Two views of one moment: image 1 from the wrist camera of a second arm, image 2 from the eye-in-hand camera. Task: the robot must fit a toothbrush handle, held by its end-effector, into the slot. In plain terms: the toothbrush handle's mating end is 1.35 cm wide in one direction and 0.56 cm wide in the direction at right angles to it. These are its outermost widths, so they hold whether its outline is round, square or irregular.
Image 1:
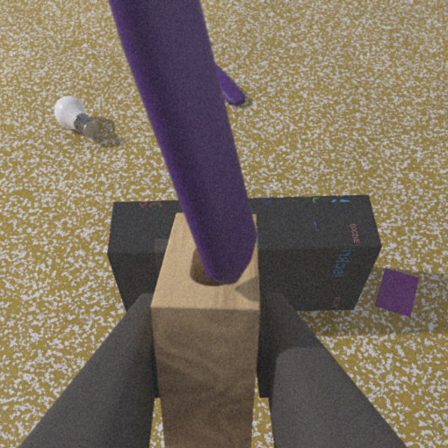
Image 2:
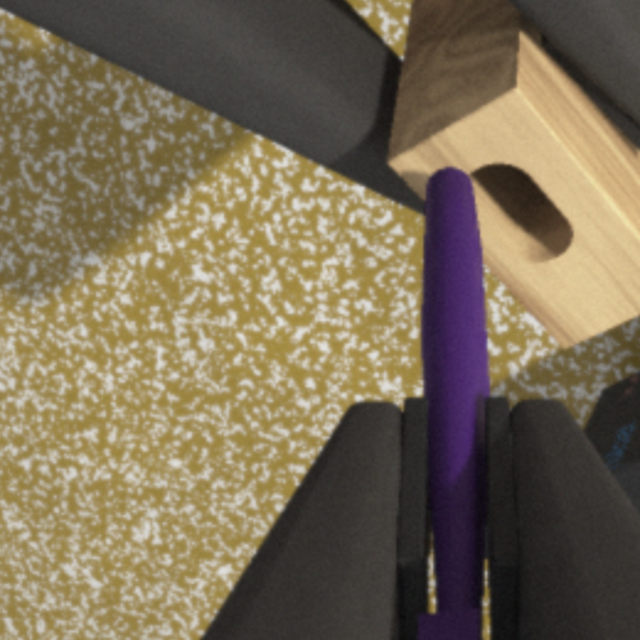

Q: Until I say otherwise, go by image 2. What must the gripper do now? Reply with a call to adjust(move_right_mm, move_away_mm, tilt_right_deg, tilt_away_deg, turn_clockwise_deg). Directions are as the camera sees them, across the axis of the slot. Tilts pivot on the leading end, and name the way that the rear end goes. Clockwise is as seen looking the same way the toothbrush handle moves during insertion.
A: adjust(7.8, 2.7, -3, 18, -28)

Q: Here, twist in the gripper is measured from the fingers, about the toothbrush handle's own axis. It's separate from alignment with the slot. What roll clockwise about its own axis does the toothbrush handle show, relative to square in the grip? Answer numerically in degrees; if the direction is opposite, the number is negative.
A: -8

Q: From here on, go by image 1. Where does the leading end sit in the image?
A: (236, 269)

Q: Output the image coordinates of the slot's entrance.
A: (214, 262)

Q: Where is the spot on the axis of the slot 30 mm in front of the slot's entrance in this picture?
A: (214, 100)

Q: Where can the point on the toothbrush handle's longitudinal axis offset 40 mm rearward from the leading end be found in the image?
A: (165, 34)

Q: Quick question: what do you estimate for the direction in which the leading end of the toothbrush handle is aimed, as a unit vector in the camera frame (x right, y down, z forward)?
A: [0.27, 0.65, 0.71]

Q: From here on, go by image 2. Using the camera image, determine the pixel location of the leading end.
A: (454, 208)

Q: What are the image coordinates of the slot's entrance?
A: (517, 214)

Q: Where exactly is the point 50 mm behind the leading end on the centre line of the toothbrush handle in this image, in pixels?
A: (456, 422)

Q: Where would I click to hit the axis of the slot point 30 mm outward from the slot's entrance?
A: (508, 393)

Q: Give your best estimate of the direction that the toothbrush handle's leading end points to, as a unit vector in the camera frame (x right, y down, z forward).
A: [0.01, -0.53, 0.85]

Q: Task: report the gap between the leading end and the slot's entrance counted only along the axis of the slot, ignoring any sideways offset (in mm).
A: 3 mm

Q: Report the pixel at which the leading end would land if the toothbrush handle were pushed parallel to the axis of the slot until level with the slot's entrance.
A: (455, 192)

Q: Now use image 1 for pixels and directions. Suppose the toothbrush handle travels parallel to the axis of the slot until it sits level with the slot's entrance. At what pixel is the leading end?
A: (236, 282)

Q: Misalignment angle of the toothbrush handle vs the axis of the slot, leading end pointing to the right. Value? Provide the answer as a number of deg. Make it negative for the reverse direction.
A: 14

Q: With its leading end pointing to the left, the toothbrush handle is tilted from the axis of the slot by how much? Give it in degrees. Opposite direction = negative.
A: -14
